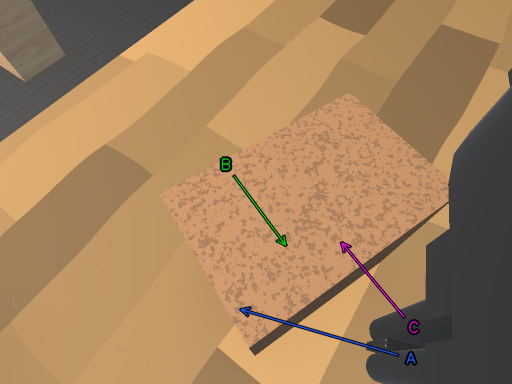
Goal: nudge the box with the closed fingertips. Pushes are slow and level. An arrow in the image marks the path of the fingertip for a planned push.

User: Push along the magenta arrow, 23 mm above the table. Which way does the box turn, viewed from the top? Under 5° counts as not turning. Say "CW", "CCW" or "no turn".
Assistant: CCW

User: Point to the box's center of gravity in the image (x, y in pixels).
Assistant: [297, 236]
